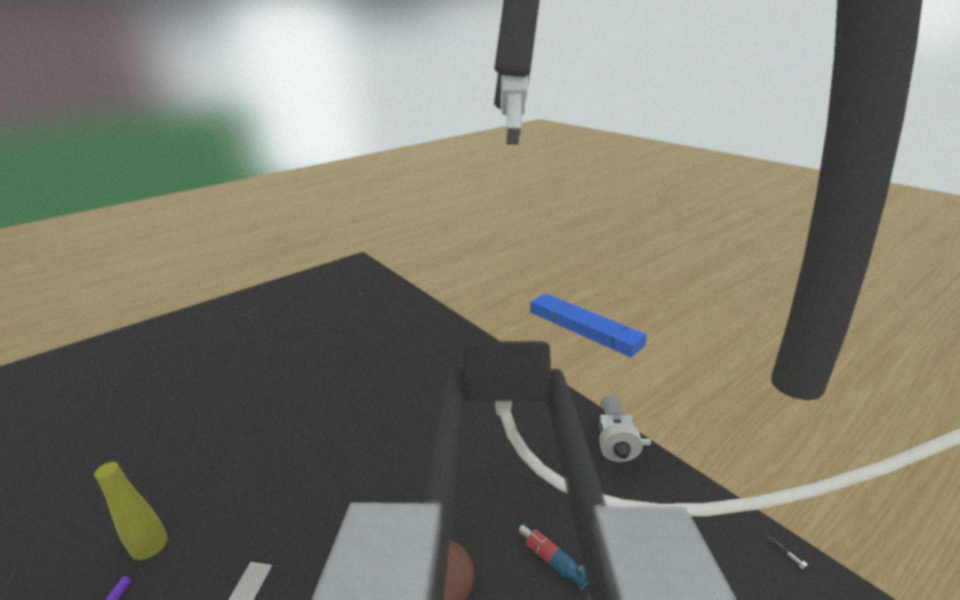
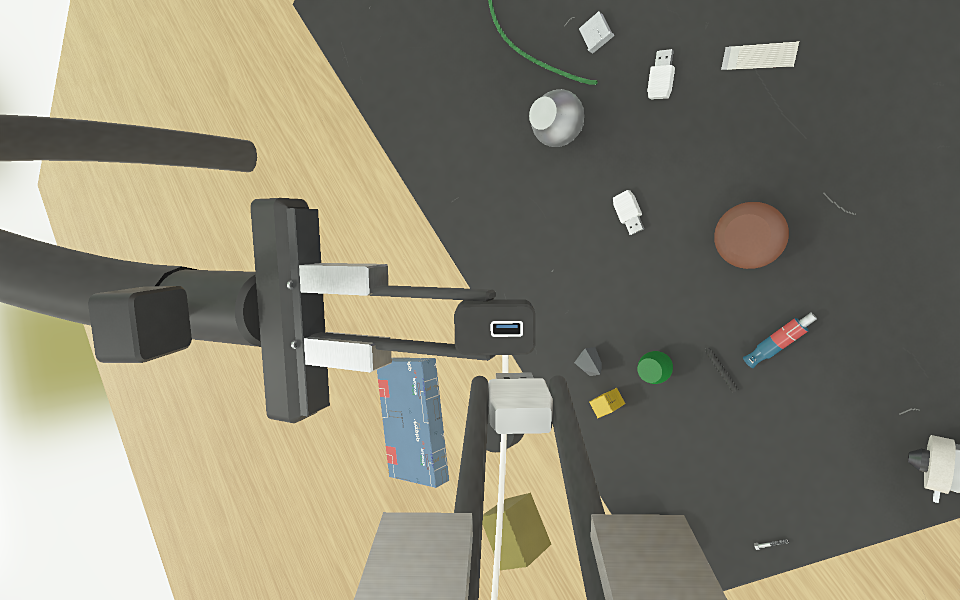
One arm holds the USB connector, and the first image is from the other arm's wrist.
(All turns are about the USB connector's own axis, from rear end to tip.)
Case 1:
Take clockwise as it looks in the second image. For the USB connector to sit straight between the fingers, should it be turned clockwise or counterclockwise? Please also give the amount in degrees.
0°
